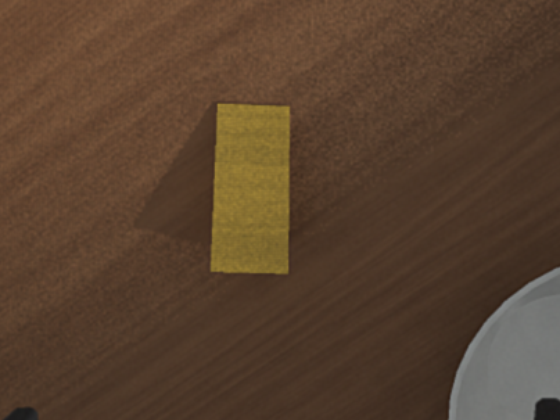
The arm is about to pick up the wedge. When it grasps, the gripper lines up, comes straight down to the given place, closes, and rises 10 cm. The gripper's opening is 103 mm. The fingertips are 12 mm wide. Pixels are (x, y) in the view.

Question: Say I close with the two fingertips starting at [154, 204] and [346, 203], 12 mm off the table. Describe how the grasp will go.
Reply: It's held firmly, and lifts cleanly.
